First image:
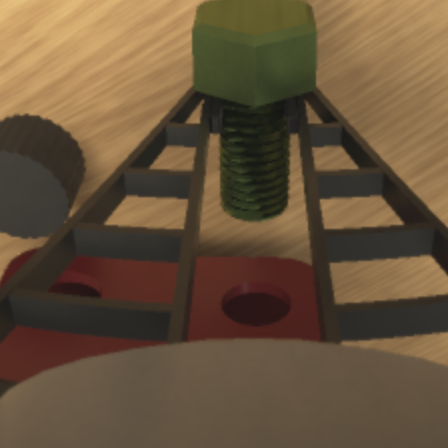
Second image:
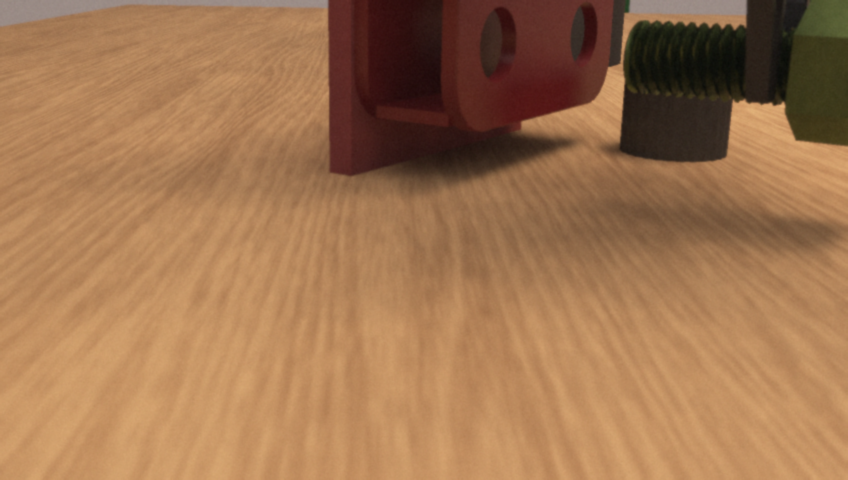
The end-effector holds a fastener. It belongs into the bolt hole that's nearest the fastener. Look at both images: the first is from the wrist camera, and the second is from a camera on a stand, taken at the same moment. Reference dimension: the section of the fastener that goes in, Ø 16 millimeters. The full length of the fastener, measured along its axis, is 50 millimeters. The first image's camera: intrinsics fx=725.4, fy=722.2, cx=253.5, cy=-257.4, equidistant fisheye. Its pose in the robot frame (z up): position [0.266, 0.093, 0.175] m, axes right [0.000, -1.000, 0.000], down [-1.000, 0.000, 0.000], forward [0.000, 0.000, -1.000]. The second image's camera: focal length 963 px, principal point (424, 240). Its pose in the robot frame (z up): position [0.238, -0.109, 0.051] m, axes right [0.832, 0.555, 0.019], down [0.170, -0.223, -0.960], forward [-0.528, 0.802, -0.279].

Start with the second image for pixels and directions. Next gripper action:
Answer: It's lined up and straight, so guide it straight in.
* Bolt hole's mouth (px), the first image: (256, 303)
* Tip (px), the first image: (254, 203)
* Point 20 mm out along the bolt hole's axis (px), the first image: (256, 248)
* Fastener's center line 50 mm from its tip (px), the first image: (254, 12)
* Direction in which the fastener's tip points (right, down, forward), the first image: [0.00, 1.00, 0.00]
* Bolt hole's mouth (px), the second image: (498, 44)
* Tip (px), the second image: (636, 56)
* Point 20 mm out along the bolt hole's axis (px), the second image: (576, 50)
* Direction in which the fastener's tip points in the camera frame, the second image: [-0.83, -0.17, 0.53]
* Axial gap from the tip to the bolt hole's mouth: 33.9 mm
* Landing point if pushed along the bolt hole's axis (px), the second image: (499, 46)
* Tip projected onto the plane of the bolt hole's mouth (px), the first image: (254, 302)
